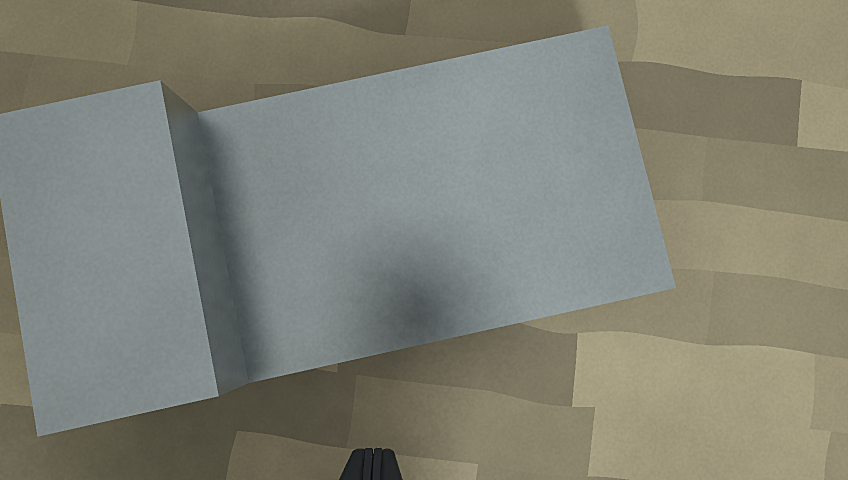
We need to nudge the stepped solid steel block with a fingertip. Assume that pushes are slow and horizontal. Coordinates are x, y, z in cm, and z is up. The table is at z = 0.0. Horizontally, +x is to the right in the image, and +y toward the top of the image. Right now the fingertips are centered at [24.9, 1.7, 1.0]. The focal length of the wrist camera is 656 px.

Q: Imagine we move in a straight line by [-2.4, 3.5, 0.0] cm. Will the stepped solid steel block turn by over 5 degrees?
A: Yes.
